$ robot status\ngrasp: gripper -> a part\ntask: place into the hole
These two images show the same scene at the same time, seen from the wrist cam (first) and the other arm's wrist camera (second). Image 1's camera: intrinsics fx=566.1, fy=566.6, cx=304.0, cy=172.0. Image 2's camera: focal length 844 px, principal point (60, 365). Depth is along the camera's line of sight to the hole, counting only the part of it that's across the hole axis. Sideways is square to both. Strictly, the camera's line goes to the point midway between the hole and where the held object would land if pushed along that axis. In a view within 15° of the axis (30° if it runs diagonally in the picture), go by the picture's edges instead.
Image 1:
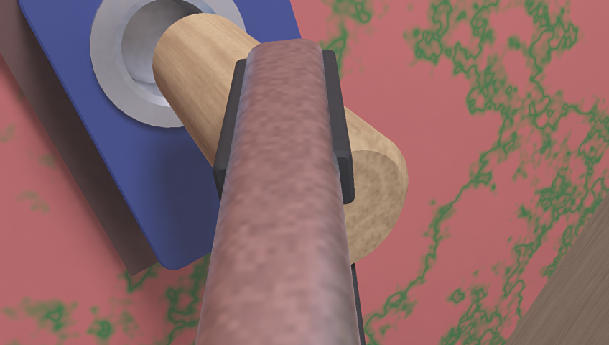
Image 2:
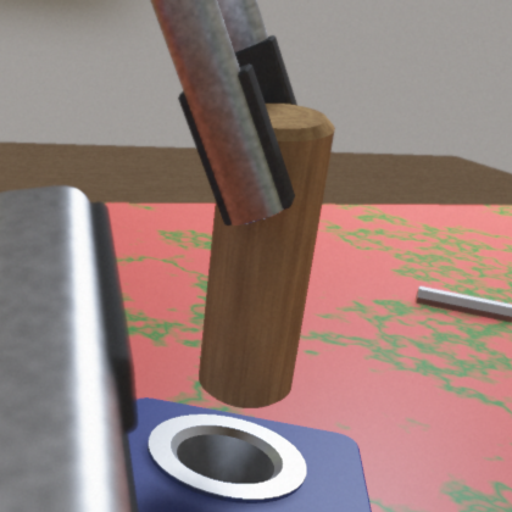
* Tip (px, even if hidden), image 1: (200, 61)
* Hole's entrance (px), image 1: (173, 50)
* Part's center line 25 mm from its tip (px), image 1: (237, 99)
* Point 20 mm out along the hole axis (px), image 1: (197, 62)
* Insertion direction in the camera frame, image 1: [-0.46, -0.32, 0.83]
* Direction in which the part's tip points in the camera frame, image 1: [-0.44, -0.46, 0.78]
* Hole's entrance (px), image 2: (226, 452)
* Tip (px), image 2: (243, 386)
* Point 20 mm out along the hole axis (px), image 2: (240, 386)
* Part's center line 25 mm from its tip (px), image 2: (255, 300)
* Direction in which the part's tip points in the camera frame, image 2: [0.01, 0.85, 0.53]
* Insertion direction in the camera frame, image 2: [-0.10, 0.90, 0.43]
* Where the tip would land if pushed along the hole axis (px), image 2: (229, 453)
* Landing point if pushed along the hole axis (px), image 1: (176, 49)
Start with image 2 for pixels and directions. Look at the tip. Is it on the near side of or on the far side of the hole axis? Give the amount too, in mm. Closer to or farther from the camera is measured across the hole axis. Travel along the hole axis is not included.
0 mm
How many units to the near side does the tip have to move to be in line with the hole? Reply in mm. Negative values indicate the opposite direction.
0
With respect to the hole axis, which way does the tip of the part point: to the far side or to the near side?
Far side
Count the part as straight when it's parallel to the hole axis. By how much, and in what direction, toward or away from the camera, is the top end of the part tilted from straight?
8° toward the camera
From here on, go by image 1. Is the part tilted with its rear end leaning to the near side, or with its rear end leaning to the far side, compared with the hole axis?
Far side
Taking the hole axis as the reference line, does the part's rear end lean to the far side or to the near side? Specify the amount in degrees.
3° to the far side
